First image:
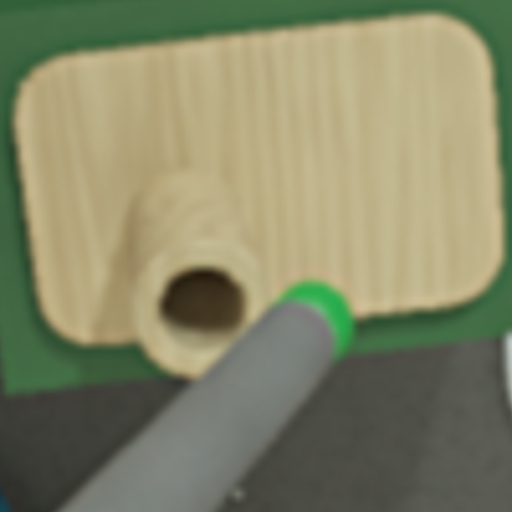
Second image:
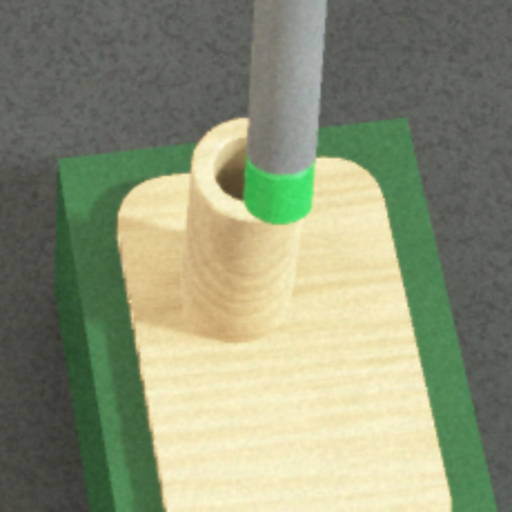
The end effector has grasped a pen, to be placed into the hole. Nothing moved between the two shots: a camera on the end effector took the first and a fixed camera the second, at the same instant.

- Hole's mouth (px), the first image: (202, 310)
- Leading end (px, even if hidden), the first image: (315, 317)
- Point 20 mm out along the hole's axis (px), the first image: (213, 360)
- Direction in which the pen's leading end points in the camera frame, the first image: [0.44, -0.27, 0.85]
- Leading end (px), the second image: (277, 207)
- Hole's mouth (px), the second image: (250, 167)
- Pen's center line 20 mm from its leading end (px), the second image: (284, 103)
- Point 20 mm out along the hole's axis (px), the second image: (258, 103)
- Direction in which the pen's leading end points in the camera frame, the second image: [-0.01, 0.81, 0.58]
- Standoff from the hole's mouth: 11.6 mm
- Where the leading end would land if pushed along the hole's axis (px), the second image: (272, 243)
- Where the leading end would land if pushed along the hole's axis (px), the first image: (304, 290)

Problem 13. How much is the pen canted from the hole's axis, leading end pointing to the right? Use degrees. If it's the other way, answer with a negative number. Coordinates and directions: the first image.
21

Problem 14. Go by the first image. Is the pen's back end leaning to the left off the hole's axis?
Yes

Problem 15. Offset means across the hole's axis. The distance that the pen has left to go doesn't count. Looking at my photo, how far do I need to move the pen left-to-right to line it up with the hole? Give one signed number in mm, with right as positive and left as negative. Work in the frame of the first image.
-13.7 mm

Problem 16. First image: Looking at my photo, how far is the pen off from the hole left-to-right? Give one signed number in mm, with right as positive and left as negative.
+13.7 mm

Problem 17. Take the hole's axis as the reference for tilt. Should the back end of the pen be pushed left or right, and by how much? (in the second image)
Right, 3°
